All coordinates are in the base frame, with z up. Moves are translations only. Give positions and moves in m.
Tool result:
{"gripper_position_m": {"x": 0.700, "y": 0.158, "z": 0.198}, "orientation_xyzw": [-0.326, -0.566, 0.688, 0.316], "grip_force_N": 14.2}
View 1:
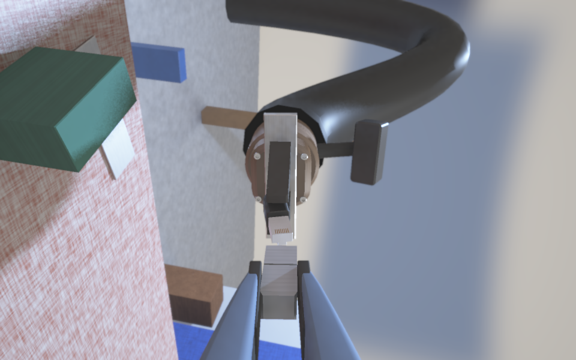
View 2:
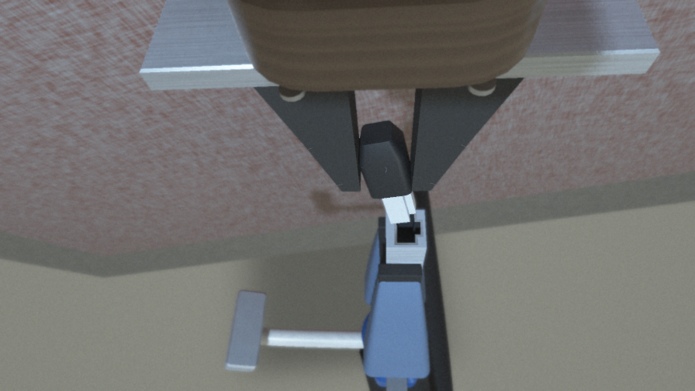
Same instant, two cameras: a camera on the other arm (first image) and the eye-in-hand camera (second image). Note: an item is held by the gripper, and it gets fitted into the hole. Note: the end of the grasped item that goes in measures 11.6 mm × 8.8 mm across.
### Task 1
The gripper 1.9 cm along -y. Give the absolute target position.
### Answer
{"x": 0.700, "y": 0.139, "z": 0.198}
